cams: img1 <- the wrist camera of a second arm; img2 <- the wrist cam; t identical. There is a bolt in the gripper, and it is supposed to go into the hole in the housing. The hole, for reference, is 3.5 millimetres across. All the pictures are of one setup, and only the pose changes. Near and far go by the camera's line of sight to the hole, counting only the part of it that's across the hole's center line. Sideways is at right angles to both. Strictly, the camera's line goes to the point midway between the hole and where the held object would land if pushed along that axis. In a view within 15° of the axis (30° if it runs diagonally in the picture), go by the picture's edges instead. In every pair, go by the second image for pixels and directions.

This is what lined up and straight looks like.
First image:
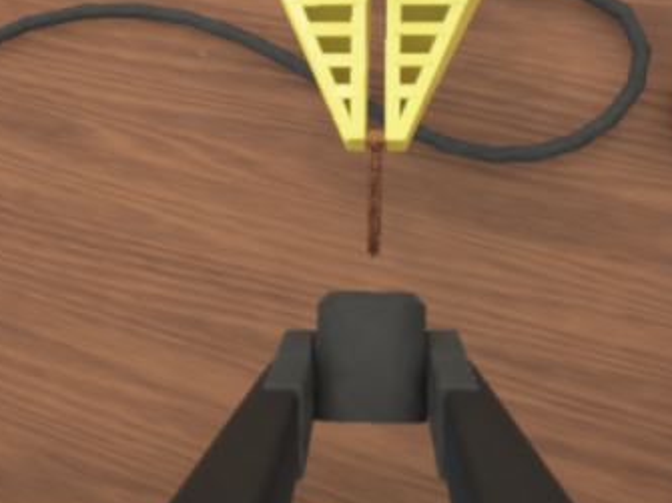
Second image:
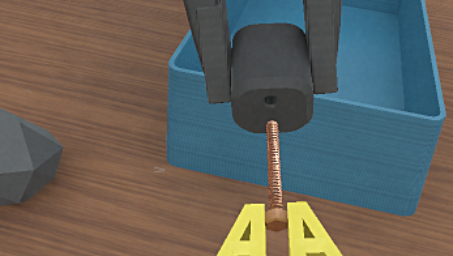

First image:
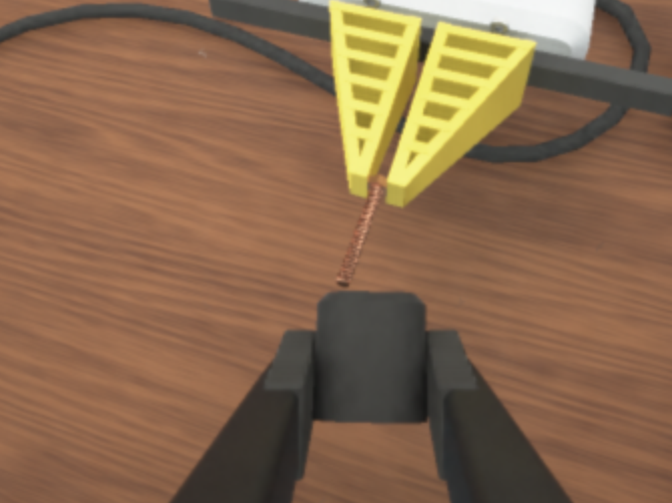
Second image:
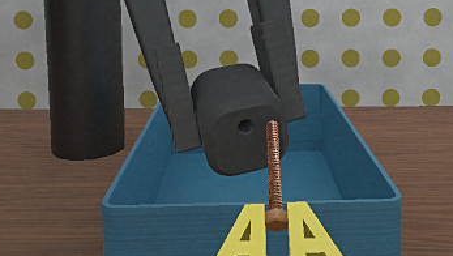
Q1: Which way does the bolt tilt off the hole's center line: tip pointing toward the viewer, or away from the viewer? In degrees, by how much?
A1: toward, 15°

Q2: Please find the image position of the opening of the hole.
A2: (245, 127)

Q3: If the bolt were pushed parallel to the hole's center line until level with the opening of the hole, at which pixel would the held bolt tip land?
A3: (270, 120)

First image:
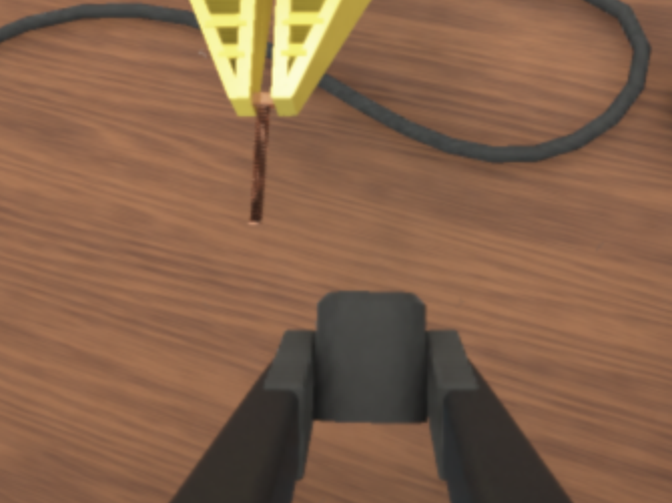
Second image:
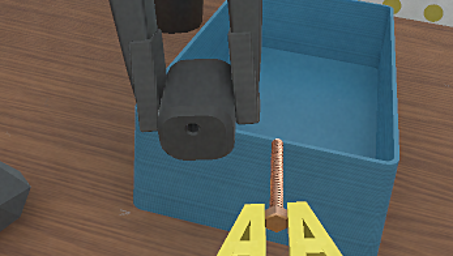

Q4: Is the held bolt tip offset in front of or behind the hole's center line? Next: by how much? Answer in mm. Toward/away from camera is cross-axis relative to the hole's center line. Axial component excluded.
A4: in front, 9 mm

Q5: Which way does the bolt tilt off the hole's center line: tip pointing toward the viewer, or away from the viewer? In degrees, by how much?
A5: away, 9°

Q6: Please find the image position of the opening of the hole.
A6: (192, 129)

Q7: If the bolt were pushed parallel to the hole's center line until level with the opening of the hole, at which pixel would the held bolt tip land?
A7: (276, 109)

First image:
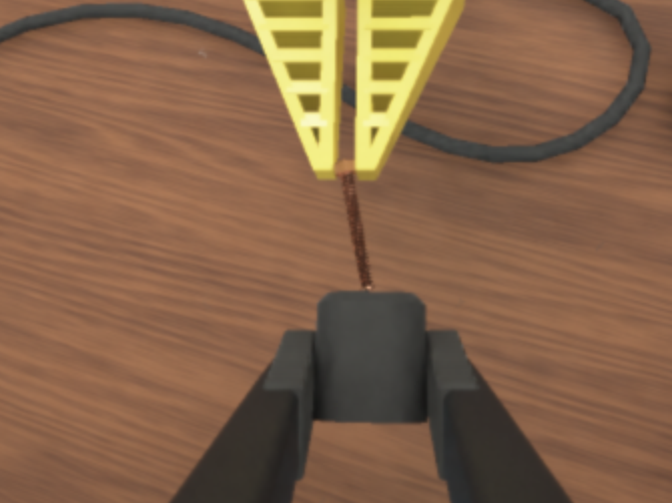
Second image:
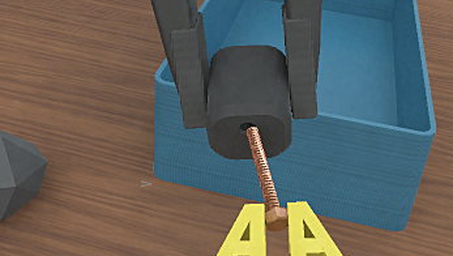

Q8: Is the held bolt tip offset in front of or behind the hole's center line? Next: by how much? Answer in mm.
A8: 0 mm

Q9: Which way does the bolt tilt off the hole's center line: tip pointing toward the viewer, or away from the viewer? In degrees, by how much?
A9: away, 4°

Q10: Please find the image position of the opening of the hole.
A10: (247, 128)

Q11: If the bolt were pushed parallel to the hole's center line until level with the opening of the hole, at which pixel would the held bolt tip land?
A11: (252, 128)
